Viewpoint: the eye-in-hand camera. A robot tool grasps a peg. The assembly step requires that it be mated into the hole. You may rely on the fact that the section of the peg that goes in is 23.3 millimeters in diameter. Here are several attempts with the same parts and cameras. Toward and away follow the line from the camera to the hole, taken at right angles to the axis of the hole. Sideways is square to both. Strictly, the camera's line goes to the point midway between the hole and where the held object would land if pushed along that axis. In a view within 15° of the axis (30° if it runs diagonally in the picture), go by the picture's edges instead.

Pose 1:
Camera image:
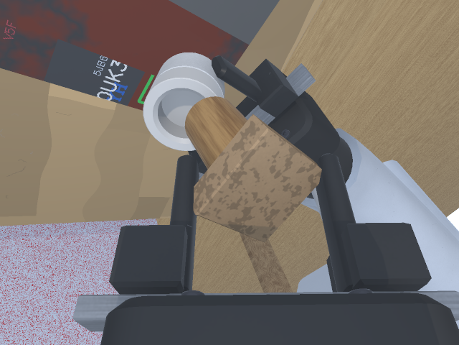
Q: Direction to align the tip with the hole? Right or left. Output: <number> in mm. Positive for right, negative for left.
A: -11.4
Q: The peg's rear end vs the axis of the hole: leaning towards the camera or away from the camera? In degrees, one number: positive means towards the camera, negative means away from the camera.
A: 5
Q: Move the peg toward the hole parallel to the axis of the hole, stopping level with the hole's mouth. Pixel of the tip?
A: (210, 115)
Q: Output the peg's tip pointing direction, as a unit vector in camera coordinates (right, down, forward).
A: [-0.38, -0.54, 0.75]

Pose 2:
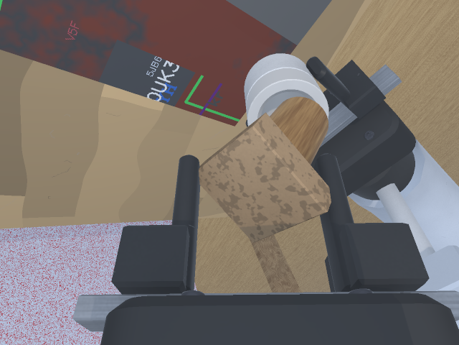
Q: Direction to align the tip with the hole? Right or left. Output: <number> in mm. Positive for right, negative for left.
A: -5.1
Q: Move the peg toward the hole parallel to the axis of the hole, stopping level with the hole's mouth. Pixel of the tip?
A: (299, 116)
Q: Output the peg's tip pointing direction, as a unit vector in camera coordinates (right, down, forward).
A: [0.44, -0.53, 0.73]

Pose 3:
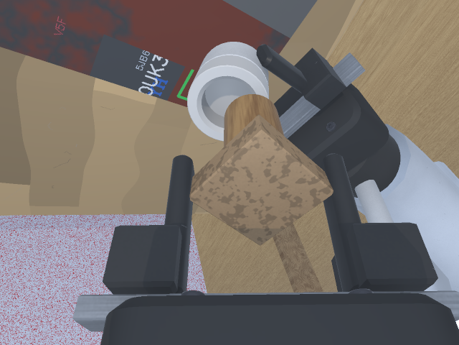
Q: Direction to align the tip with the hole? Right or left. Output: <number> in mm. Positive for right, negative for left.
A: -10.7
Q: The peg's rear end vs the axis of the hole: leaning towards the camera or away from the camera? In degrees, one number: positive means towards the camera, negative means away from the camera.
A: 1
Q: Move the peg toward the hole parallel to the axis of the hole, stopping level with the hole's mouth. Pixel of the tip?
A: (251, 116)
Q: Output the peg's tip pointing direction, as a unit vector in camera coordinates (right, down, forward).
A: [-0.01, -0.58, 0.81]

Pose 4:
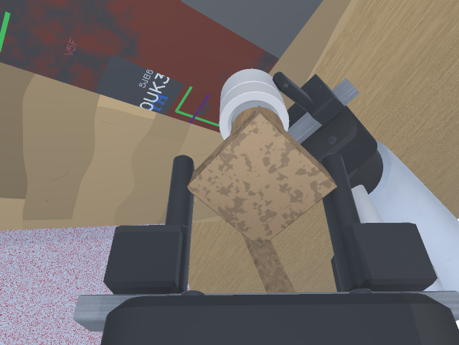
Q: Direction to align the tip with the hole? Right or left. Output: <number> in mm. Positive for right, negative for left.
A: -1.0
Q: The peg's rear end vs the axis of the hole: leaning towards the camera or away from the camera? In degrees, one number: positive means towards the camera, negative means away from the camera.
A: 9
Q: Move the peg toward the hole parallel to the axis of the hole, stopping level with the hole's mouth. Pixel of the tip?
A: (254, 112)
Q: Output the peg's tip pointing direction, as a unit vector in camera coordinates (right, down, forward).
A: [0.06, -0.43, 0.90]

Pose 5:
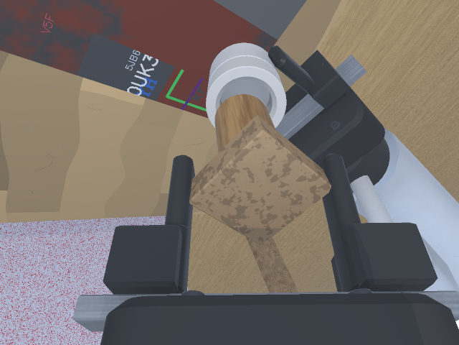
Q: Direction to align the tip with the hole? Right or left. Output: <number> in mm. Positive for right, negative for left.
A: 2.6
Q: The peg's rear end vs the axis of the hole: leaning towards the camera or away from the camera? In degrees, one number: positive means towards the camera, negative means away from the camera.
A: -1
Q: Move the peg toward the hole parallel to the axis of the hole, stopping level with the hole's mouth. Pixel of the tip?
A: (240, 112)
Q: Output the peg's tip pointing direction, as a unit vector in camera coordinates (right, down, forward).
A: [-0.10, -0.58, 0.81]

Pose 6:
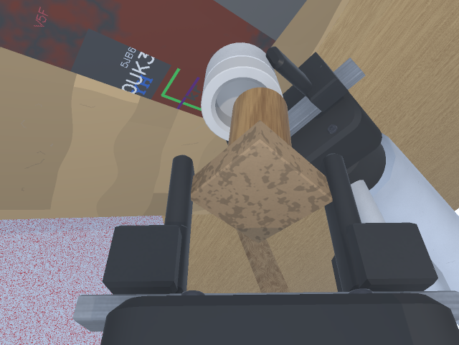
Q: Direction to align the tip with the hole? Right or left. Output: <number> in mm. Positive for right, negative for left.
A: -7.3
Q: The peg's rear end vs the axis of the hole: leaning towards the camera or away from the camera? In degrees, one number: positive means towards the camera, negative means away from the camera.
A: -5
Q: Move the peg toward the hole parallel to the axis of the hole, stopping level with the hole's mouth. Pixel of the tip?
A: (259, 108)
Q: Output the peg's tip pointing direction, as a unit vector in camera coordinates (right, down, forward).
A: [0.07, -0.66, 0.75]

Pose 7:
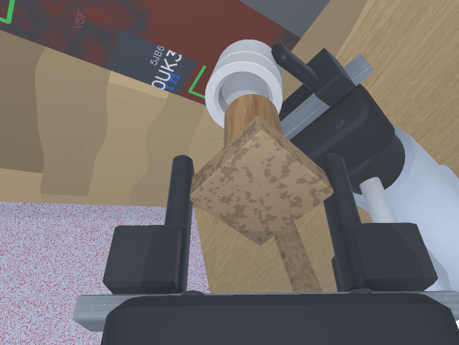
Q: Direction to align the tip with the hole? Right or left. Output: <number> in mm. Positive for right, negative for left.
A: -4.7
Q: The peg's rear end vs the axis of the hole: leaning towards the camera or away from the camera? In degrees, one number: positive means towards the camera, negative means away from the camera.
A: 1
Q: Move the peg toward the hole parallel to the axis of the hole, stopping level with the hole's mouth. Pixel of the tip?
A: (252, 106)
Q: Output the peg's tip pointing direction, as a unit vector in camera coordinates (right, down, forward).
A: [-0.01, -0.58, 0.81]
